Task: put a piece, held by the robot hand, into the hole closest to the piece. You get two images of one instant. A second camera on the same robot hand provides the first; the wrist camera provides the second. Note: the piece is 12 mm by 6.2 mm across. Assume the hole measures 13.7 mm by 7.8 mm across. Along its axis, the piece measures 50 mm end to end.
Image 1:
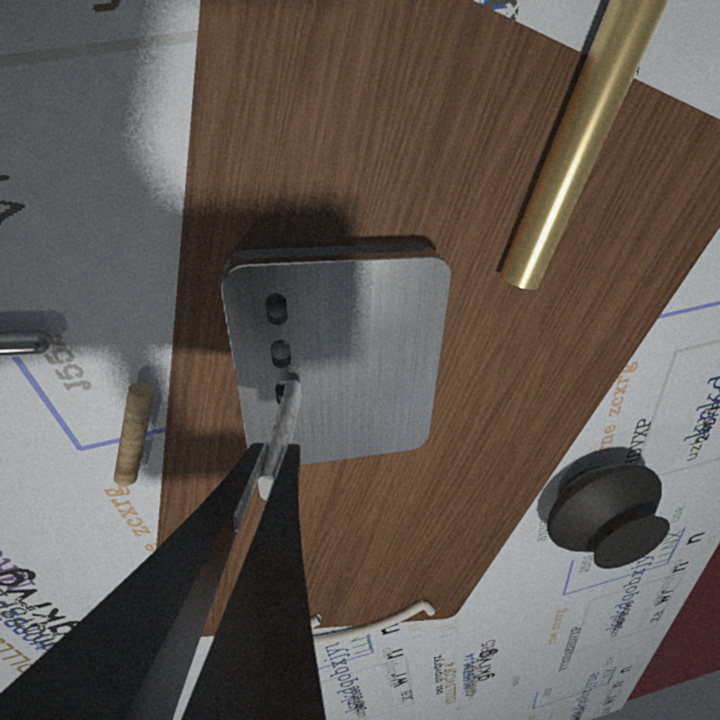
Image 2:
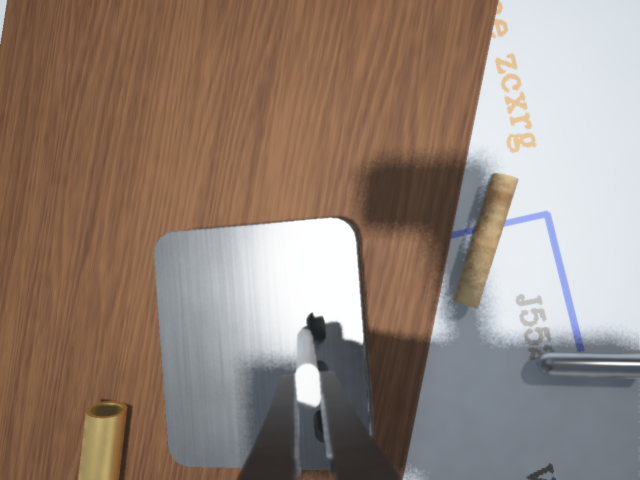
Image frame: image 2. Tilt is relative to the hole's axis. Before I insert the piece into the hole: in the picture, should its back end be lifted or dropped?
Dropped
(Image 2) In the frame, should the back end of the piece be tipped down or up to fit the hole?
down
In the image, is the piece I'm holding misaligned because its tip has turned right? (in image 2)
No
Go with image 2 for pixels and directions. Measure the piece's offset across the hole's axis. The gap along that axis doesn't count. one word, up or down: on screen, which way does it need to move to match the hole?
up
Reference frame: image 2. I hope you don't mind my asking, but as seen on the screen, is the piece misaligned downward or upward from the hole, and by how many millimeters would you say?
Downward, 5 mm
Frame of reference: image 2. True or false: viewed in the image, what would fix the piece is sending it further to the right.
True
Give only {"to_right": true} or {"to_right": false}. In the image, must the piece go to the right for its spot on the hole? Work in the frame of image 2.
{"to_right": true}
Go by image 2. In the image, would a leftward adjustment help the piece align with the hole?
No
